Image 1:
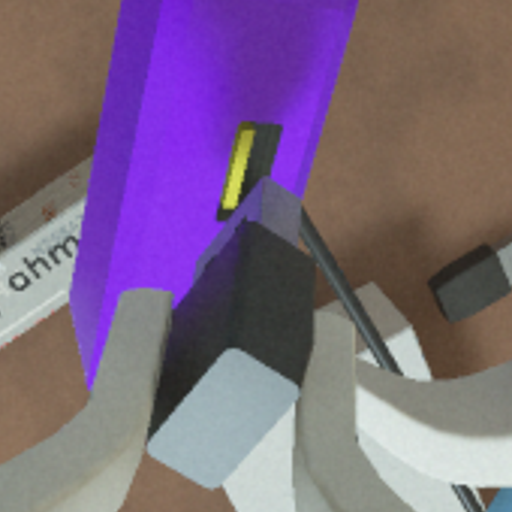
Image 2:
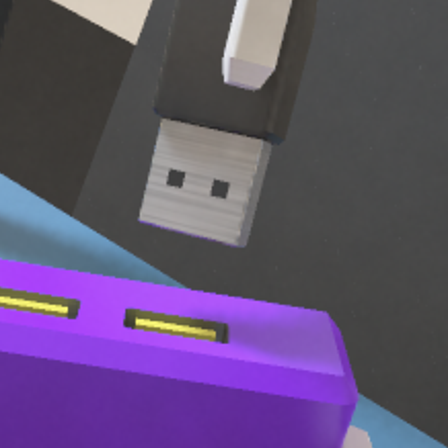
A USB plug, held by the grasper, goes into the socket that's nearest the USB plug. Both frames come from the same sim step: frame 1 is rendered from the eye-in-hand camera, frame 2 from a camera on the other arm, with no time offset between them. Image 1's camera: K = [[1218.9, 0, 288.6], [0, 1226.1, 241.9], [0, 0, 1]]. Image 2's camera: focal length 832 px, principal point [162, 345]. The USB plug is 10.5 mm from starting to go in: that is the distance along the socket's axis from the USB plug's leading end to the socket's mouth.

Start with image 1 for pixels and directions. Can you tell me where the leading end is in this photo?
[248, 230]

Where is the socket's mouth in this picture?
[248, 174]

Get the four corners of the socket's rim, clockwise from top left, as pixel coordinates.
[238, 120], [284, 124], [257, 224], [213, 222]

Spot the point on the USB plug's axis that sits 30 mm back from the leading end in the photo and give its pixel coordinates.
[223, 412]

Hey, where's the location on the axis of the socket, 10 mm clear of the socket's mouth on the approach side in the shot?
[273, 227]

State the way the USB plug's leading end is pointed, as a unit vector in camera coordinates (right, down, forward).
[0.03, -0.47, 0.88]

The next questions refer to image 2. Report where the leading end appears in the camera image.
[191, 234]

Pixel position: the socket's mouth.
[176, 325]

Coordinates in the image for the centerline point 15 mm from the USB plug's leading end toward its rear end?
[224, 102]

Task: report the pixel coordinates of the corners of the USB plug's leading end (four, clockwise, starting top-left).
[137, 221], [151, 223], [246, 247], [235, 247]

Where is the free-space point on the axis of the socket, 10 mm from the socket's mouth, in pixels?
[191, 248]

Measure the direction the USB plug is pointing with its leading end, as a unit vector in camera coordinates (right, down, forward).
[-0.23, 0.95, 0.19]

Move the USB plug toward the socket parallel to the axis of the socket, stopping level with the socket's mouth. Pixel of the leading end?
[176, 314]

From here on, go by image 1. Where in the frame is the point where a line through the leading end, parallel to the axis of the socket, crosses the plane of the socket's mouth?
[223, 173]

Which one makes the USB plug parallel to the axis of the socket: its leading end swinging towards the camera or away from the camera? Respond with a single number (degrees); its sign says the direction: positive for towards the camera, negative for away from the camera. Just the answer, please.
14

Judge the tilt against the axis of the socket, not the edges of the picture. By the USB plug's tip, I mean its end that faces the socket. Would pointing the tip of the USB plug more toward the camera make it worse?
No

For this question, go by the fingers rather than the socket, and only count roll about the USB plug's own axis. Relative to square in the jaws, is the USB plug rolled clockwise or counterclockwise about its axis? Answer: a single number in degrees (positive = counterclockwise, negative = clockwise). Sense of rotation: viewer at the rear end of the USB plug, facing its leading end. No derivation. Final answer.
-28

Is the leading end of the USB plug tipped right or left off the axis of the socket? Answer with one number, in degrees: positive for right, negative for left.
14

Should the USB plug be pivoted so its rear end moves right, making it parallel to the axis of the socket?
yes

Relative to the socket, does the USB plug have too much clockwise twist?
Yes.

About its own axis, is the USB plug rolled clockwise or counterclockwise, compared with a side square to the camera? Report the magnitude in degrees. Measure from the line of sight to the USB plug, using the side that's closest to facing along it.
clockwise, 28 deg

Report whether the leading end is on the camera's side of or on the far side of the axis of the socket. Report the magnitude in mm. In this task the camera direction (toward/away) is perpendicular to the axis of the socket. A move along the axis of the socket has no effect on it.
camera's side, 1.4 mm

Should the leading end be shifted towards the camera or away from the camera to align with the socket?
away

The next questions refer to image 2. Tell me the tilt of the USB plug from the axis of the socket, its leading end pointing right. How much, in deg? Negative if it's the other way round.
-3

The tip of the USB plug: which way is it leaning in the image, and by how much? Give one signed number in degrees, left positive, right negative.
3°
